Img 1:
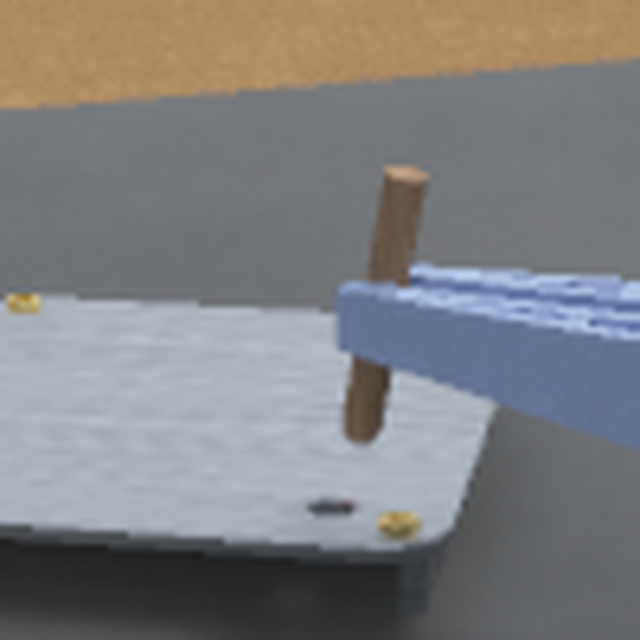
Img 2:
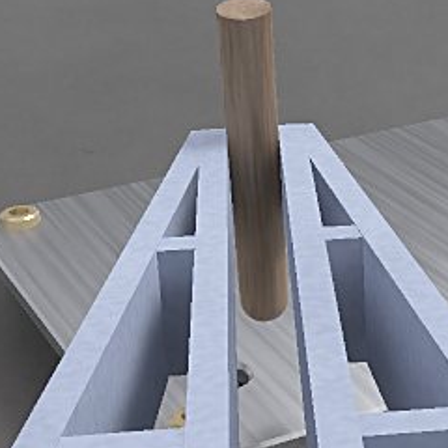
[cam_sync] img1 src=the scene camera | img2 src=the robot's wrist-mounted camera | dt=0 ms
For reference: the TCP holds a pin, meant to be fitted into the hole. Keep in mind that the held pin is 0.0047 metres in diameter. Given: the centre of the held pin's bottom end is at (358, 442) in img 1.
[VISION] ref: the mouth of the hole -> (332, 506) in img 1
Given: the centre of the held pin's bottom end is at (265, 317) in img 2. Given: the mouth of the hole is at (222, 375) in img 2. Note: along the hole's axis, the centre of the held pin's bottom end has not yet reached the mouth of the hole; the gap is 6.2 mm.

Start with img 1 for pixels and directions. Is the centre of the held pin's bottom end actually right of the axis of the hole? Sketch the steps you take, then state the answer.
Bottom at (358, 442), hole at (332, 506)
Gap along the axis ≈ 6.2 mm
Pushed straight in, it lands at (356, 495)
Its miss has a component of 24.3 px right
Scale that way ≈ 9.01 px/mm
Offset = 24.3 / 9.01 = 2.7 mm
Final answer: Yes

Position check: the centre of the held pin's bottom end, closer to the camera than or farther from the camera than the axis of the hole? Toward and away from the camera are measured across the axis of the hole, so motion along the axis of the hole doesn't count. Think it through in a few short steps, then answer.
Img 1: bottom at (358, 442), hole at (332, 506)
Img 2: bottom at (265, 317), hole at (222, 375)
Let g be the gap along the axis, d the offset away from img 1's camera, and s the offset to the right in img 1
s ≈ 2.7 mm
In img 1 it looks 7.1 mm out along the axis: 0.94 g + 0.34 d = 7.1
In img 2 it looks 4.6 mm across the axis (right is positive): 0.88 d + 0.48 s = 4.6
Solving: g = 6.2 mm, d = 3.8 mm
Final answer: Farther

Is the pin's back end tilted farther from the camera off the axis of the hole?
No
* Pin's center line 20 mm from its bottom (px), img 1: (387, 277)
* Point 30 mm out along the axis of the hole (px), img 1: (339, 246)
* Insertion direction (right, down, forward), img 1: [0.03, 0.91, 0.41]
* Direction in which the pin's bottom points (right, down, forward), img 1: [-0.09, 0.86, 0.50]
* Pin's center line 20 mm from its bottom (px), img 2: (252, 133)
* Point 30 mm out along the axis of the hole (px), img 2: (198, 81)
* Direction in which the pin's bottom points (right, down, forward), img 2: [0.02, 0.85, 0.52]
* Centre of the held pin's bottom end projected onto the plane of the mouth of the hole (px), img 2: (269, 374)

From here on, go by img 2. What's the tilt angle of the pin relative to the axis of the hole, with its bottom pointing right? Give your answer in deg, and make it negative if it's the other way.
0

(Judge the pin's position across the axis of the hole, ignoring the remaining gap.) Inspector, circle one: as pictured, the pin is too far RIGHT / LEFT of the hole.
Right

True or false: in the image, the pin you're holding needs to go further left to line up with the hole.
True
